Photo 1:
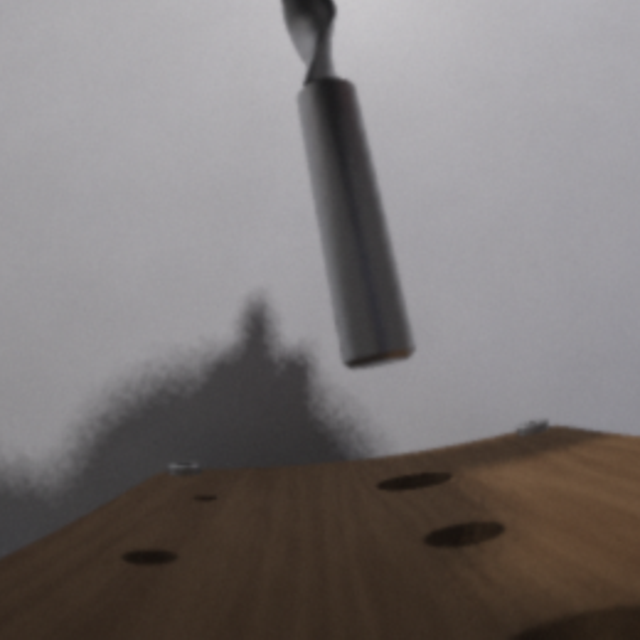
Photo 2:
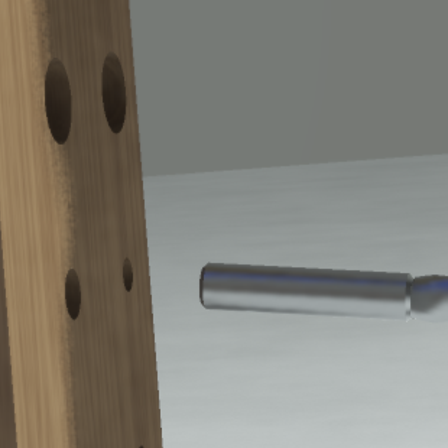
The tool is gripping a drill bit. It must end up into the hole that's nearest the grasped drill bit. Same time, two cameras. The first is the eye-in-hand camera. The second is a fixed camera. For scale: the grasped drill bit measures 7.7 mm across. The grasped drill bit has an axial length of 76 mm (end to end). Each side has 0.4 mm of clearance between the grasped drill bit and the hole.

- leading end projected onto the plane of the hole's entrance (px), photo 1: (402, 545)
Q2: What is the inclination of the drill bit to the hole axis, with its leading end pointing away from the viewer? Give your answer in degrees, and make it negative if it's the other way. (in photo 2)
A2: -4
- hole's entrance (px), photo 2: (72, 294)
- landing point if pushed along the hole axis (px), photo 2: (84, 290)
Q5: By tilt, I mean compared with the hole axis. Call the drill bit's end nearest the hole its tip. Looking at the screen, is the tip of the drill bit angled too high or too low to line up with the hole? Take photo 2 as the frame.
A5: Too high
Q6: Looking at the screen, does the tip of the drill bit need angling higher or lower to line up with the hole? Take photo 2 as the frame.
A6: Lower
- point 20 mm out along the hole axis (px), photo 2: (190, 289)
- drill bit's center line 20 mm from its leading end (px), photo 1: (346, 192)
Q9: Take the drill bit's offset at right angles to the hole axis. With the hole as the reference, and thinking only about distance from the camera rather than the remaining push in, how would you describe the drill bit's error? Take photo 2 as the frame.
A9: Further from the camera than the target
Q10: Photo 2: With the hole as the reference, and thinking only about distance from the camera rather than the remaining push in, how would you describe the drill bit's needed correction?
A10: Closer to the camera
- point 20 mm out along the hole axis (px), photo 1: (442, 358)
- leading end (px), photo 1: (380, 363)
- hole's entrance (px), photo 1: (464, 534)
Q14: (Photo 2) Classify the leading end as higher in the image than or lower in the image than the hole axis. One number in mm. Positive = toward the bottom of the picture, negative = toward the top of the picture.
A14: -1
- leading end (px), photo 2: (202, 285)
